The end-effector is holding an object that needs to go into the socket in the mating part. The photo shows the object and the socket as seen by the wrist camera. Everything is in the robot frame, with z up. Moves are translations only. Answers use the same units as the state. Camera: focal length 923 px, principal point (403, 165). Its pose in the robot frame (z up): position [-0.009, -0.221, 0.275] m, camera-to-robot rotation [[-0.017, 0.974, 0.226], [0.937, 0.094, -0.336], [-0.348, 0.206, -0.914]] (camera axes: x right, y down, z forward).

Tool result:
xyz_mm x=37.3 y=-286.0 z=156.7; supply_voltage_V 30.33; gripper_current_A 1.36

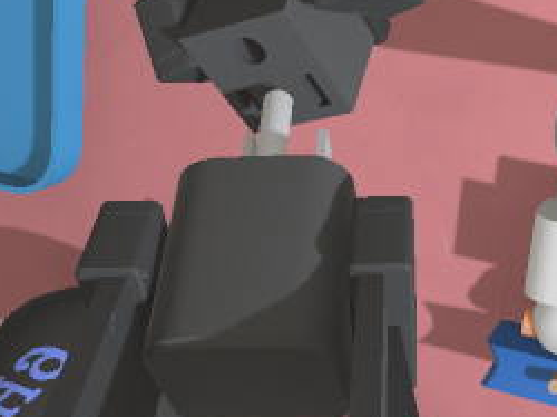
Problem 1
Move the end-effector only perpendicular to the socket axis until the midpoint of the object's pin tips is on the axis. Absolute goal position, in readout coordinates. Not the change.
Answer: x=30.2 y=-286.9 z=162.0
